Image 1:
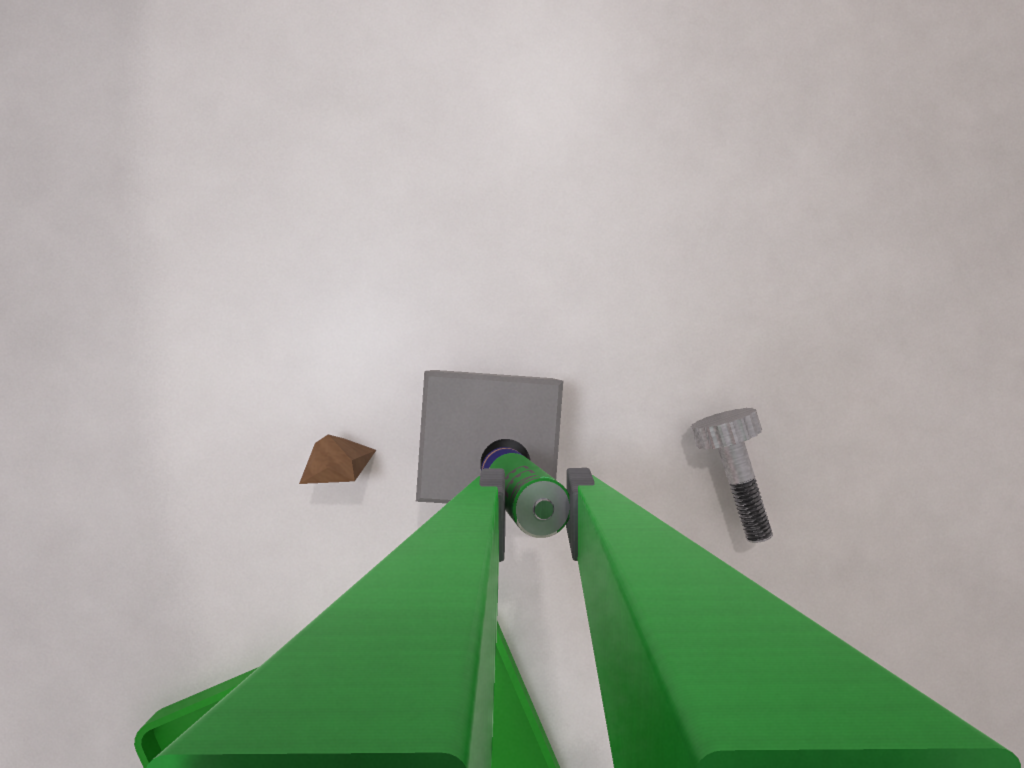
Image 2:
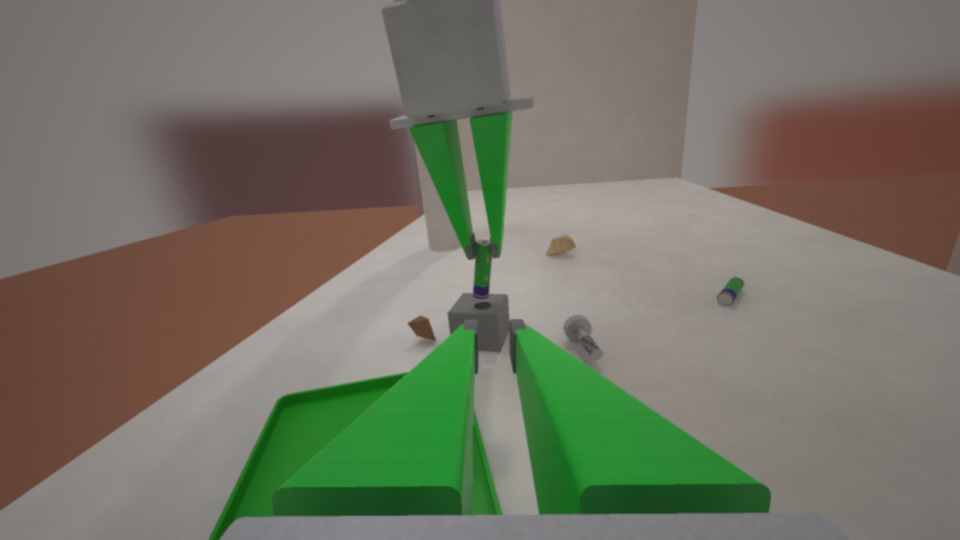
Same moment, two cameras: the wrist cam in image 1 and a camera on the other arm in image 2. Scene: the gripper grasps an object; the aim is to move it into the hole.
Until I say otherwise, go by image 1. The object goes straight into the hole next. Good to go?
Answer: Not yet. Tilt the object's back end 9° to the left, pivoting on its tip. Move the object 0.001 m to the right. Then push it straight in.
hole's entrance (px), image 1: (505, 464)
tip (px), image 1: (503, 469)
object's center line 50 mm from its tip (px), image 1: (542, 508)
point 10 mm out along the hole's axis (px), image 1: (506, 469)
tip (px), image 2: (480, 295)
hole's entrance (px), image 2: (482, 305)
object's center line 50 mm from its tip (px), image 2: (484, 241)
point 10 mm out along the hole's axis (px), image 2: (481, 295)
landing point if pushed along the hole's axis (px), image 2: (481, 305)
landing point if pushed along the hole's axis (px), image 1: (503, 464)
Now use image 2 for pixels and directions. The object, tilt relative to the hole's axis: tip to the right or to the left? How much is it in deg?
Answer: left, 9°
